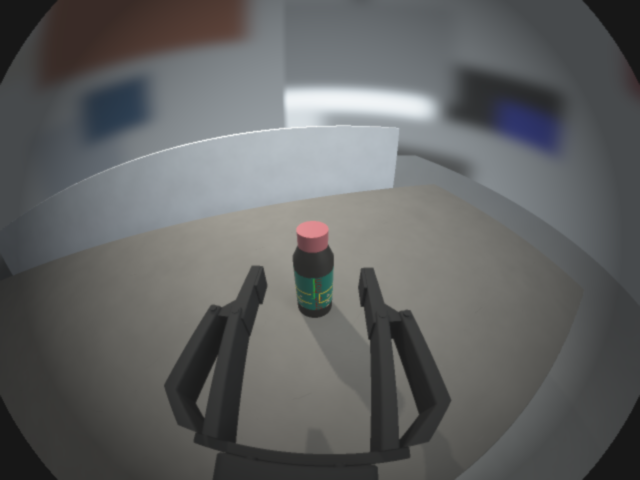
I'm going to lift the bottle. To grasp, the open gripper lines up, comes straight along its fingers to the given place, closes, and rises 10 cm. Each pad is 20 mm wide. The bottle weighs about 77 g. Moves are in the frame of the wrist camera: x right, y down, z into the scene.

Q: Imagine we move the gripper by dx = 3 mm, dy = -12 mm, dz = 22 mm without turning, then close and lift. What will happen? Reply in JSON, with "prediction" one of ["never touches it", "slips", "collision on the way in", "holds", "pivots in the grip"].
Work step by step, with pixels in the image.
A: Open fingertips: [275, 257] and [358, 258]
Their height above the table: 85 mm
Way in: clear.
Between the pads: nothing. They close 3 mm short of it.
Answer: {"prediction": "never touches it"}

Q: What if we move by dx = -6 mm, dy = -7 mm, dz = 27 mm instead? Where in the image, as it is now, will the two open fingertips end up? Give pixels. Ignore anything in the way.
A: [266, 263] and [346, 264]

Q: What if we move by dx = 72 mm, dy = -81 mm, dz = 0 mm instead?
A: [359, 169] and [440, 176]

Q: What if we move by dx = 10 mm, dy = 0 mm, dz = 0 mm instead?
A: [278, 276] and [372, 277]

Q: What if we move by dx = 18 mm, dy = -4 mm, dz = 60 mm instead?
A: [297, 262] and [366, 263]
